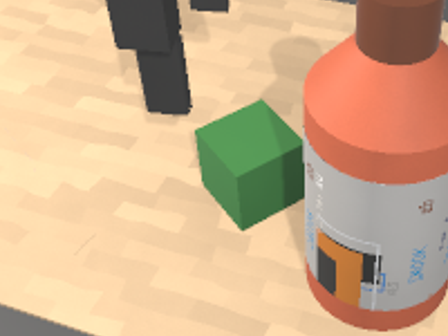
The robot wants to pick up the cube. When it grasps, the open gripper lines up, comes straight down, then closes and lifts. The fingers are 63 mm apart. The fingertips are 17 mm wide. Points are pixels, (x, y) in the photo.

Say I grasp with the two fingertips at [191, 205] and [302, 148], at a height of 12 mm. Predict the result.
It's held firmly, and lifts cleanly.
